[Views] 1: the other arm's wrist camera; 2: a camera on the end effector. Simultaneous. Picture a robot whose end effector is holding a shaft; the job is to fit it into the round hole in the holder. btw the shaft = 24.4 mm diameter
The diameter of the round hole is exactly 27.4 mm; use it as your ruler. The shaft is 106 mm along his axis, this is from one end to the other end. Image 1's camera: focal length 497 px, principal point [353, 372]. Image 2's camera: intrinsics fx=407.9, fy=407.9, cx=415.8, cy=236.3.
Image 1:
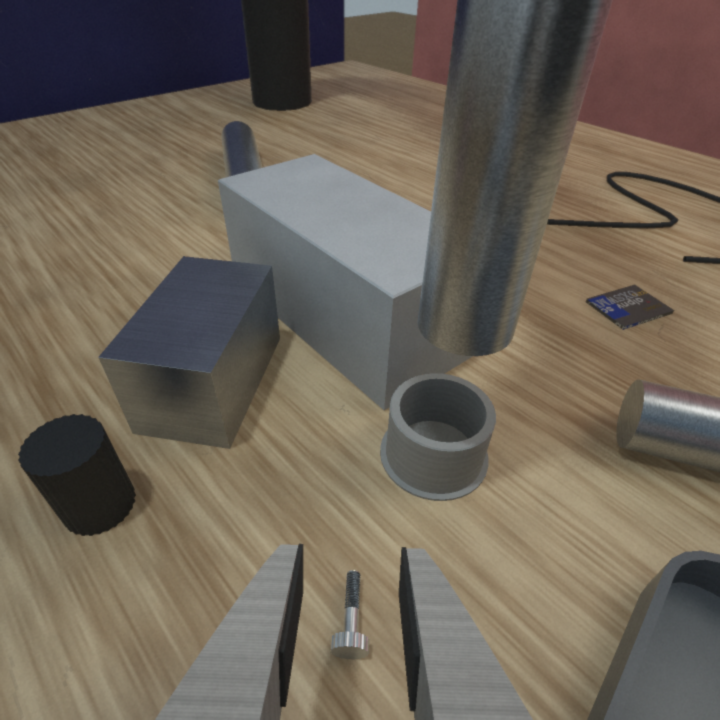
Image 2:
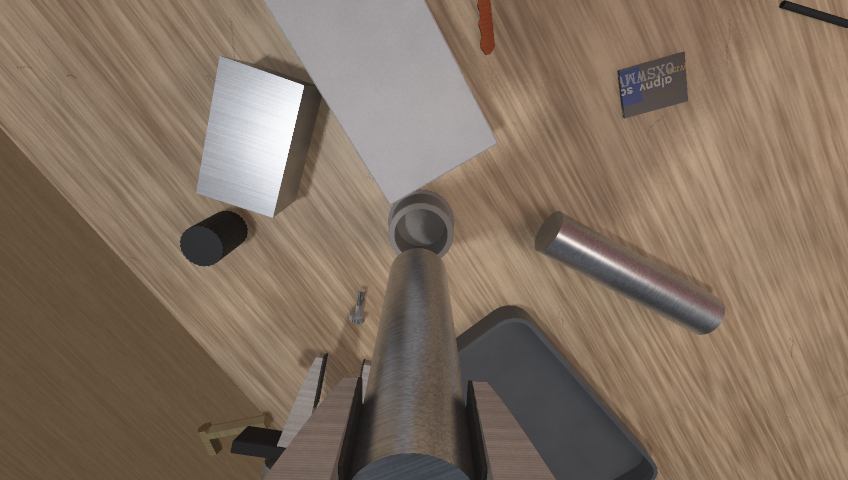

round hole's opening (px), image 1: [442, 408]
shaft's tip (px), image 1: [465, 325]
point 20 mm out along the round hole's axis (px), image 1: [452, 361]
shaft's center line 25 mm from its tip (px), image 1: [483, 235]
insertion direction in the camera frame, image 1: [-0.01, 0.73, 0.68]
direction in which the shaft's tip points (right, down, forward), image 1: [-0.01, 0.73, 0.68]
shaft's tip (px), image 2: [418, 275]
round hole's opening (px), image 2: [420, 234]
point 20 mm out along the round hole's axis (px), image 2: [420, 248]
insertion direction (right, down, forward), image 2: [0.02, -0.31, 0.95]
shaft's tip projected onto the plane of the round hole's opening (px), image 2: [418, 245]
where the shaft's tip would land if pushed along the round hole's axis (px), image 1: [444, 422]

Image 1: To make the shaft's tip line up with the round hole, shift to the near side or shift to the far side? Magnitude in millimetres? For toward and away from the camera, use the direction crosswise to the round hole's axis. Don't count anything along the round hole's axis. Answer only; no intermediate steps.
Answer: 5.8 mm to the far side

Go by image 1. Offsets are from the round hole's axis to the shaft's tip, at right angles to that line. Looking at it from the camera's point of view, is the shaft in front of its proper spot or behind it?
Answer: front

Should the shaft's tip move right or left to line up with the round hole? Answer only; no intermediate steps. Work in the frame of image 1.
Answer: left

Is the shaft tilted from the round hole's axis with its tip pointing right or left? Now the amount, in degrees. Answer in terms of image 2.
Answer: 0°
